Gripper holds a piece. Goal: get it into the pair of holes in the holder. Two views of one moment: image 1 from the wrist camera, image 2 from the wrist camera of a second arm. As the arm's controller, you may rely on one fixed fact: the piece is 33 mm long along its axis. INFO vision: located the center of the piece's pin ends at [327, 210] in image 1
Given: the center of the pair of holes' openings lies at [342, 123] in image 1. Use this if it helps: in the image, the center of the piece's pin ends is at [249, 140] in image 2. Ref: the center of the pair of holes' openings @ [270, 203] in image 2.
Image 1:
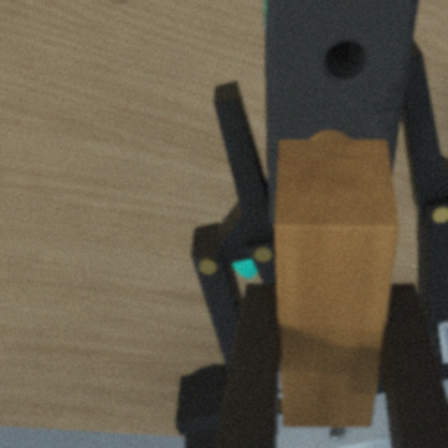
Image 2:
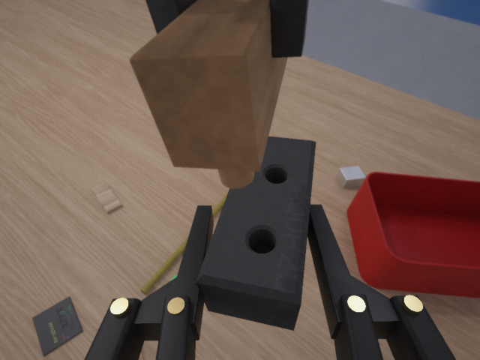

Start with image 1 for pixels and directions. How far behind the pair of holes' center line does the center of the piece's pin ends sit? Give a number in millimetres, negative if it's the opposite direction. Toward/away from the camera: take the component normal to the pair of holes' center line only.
+0.2

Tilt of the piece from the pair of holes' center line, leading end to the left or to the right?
right

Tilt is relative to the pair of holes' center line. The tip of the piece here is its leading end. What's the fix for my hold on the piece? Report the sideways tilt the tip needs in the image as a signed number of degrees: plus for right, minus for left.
-4°

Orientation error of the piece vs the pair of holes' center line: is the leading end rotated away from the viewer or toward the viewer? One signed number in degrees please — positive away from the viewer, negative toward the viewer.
+1

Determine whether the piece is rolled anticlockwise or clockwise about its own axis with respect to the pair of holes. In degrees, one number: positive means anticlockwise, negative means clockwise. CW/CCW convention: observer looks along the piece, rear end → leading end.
+1

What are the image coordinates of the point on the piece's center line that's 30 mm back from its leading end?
[330, 330]

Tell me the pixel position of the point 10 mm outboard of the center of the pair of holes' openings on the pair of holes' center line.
[347, 149]

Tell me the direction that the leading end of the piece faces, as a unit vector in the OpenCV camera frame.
[0.00, -0.69, 0.72]

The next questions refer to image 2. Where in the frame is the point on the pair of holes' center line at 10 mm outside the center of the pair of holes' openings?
[270, 183]

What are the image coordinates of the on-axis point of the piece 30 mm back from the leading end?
[232, 17]

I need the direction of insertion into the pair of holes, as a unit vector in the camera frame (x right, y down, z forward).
[0.04, 0.68, 0.74]

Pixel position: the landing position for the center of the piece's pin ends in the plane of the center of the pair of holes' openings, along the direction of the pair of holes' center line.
[252, 203]

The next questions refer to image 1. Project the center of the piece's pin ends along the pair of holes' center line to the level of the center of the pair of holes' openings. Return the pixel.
[315, 128]
